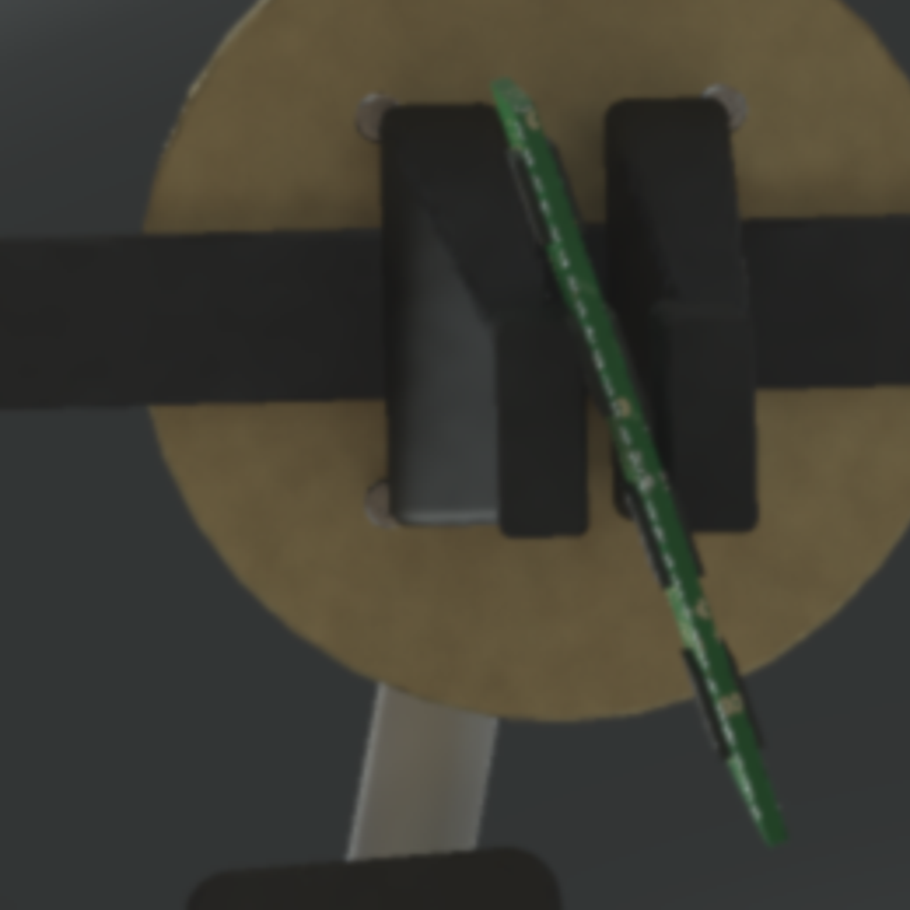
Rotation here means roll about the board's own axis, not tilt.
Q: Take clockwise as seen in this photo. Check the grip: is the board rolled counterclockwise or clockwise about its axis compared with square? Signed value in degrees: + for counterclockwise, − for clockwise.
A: +17.8
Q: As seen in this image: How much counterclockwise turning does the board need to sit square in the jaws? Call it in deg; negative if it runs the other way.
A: -17.8
